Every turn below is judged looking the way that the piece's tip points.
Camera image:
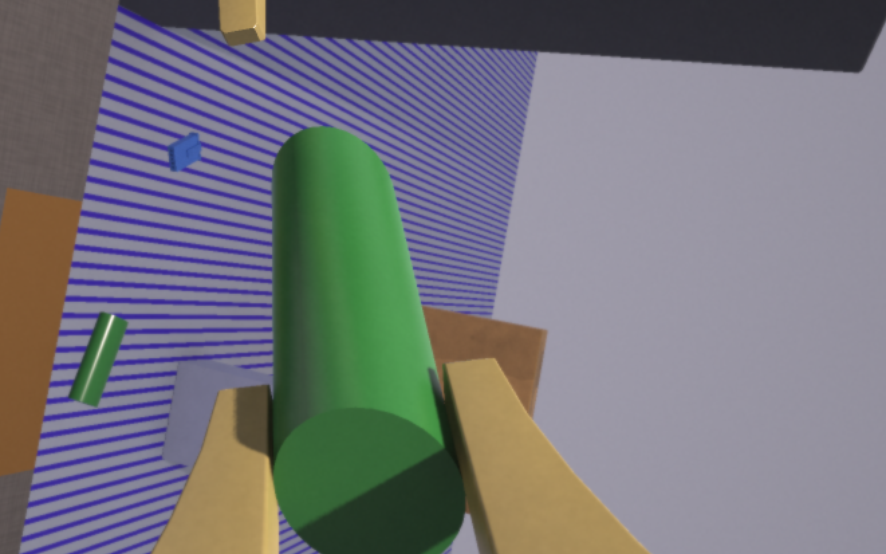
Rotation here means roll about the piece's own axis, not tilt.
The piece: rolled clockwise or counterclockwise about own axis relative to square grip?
Counterclockwise

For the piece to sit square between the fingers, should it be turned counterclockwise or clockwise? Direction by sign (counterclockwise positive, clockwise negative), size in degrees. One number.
-17
